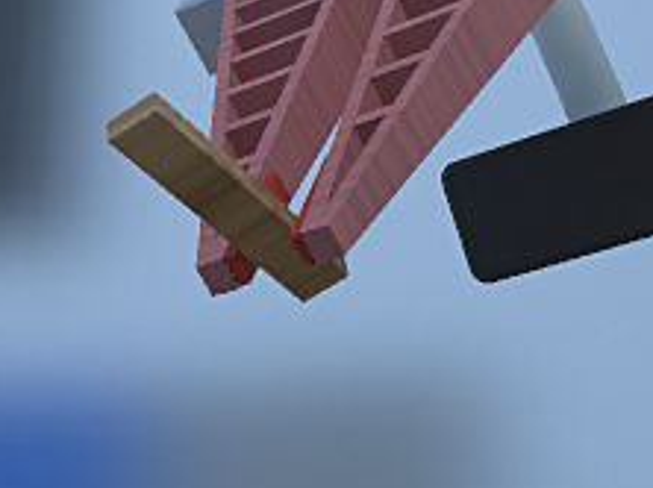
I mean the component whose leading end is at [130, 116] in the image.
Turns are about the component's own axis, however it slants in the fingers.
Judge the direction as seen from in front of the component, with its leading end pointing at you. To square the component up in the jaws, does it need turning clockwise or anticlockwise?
clockwise

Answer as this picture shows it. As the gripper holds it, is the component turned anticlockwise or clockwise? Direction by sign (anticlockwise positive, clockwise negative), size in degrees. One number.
+12

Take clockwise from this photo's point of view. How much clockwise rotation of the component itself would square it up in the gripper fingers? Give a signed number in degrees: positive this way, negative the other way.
+12
